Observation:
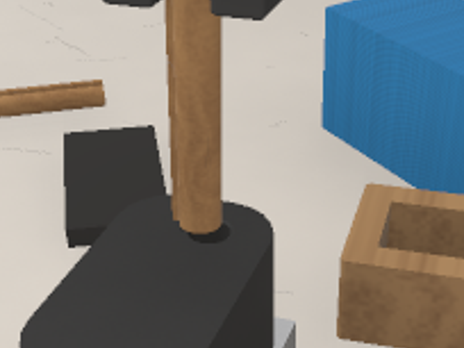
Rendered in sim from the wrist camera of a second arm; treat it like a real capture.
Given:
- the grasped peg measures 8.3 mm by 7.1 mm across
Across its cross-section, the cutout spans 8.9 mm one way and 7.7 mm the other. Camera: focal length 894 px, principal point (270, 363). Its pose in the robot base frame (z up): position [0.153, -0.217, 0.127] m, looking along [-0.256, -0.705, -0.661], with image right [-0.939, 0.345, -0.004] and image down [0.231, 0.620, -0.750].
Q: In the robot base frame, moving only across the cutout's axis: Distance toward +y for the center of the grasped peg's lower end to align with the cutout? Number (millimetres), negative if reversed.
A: -7.5

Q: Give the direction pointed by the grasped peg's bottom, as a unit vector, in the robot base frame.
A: [0.06, 0.04, -1.00]

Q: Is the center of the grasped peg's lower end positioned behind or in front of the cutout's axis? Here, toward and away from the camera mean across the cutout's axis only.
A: in front

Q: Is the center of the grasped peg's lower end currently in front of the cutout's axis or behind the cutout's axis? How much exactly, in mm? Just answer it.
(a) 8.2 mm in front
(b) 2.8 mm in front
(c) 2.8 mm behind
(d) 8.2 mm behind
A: a

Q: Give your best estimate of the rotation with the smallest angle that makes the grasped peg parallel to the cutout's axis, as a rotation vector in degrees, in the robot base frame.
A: [-2, 3, 0]

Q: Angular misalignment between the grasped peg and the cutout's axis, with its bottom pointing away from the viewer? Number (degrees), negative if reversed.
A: -3

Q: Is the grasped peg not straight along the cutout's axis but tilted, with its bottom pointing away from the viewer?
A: no

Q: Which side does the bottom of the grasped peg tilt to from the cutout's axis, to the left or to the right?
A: left

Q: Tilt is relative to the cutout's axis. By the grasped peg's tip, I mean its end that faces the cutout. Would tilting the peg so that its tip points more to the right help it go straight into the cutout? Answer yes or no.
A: yes
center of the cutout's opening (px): (209, 230)
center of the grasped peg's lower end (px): (200, 222)
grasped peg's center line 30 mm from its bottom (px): (197, 43)
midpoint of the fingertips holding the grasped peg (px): (193, 1)
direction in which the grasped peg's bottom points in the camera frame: [-0.03, 0.79, 0.62]
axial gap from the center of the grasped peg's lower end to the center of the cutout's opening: 6.9 mm
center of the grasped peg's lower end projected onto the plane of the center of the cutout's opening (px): (202, 256)
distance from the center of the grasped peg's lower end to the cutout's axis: 8.4 mm
